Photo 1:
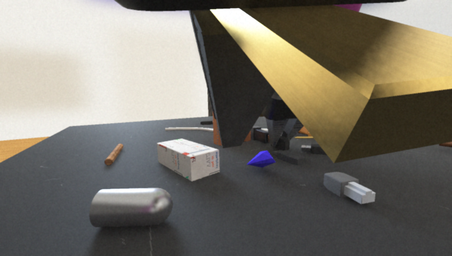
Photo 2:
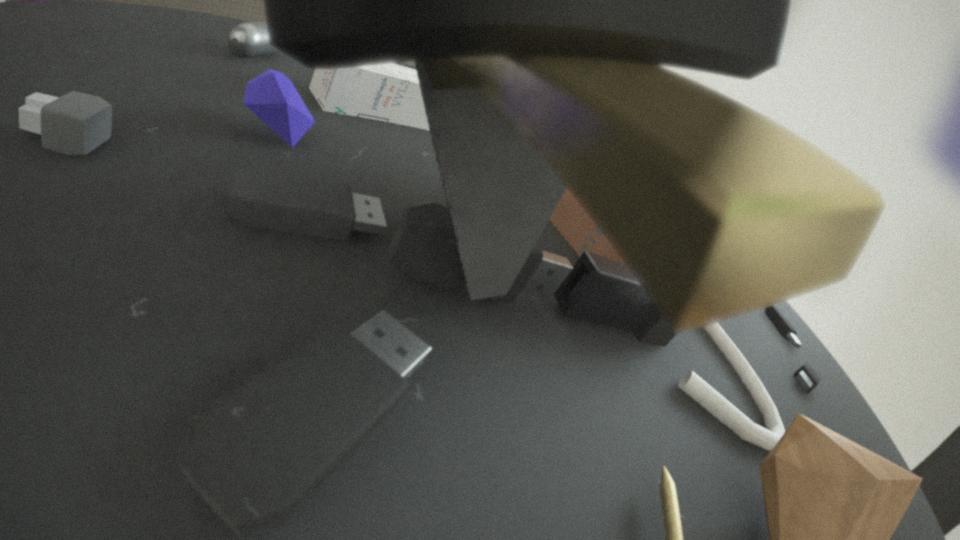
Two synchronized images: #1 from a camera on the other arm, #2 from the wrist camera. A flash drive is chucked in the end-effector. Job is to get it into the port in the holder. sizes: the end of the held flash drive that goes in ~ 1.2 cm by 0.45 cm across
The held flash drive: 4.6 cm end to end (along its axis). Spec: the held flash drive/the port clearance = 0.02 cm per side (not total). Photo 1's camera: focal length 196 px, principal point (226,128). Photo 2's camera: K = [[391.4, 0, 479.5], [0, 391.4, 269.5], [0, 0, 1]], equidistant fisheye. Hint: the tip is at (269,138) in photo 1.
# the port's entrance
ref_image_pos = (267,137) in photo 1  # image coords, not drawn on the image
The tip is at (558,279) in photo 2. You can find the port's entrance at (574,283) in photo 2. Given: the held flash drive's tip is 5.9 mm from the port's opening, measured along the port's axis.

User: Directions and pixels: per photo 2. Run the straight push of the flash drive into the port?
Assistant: Yes. It's lined up and straight, so guide it straight in.
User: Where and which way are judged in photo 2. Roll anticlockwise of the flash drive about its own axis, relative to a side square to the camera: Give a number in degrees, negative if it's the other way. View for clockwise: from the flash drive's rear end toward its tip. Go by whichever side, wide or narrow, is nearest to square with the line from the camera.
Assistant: -32
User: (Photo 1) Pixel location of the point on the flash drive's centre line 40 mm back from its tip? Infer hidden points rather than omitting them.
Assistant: (284,144)
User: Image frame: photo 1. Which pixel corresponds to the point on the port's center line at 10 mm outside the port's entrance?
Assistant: (270,139)
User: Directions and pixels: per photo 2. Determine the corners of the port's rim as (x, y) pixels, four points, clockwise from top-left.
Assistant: (583,261), (590,272), (565,304), (560,293)
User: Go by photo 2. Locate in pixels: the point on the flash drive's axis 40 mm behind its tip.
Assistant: (423,241)
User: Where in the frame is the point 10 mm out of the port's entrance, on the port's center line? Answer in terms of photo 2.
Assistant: (547,275)
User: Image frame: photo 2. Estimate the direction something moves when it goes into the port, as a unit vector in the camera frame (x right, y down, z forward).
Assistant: [0.88, 0.22, 0.43]
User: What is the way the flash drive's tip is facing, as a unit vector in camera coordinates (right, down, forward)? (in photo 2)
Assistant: [0.88, 0.23, 0.42]
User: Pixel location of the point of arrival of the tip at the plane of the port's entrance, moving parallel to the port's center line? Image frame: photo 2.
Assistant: (574,283)
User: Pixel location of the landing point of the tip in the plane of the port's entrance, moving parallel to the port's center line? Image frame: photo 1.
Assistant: (267,137)
